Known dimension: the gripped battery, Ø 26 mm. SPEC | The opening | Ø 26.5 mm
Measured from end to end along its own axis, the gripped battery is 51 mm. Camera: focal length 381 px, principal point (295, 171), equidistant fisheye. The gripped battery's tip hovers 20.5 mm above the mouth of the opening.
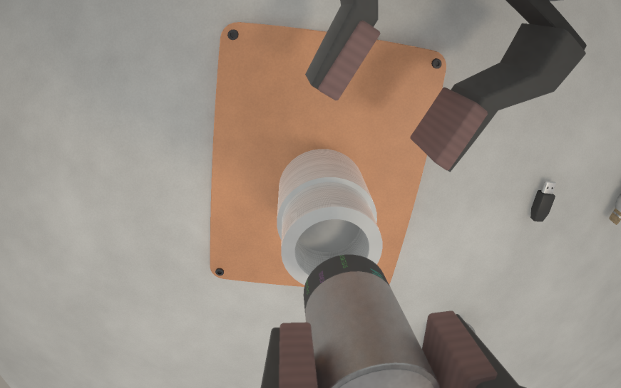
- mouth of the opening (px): (332, 251)
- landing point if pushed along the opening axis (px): (338, 253)
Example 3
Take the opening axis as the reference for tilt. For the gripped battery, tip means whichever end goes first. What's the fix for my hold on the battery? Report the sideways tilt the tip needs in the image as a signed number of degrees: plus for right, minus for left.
3°
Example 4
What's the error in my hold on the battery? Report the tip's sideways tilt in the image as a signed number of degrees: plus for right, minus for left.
-3°
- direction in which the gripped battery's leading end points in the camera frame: [-0.03, -0.21, 0.98]
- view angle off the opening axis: 35°
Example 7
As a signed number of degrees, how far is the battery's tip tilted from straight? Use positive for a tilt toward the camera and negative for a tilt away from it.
-10°
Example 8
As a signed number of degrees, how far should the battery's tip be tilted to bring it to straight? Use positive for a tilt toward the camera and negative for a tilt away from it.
+10°
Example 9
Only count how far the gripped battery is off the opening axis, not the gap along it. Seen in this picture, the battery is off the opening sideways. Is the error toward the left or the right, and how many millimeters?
Toward the right, 1.9 mm
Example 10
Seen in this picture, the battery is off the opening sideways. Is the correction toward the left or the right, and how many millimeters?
Toward the left, 1.9 mm
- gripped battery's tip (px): (345, 291)
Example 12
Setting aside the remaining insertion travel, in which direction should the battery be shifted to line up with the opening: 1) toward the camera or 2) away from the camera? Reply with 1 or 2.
1
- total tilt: 11°
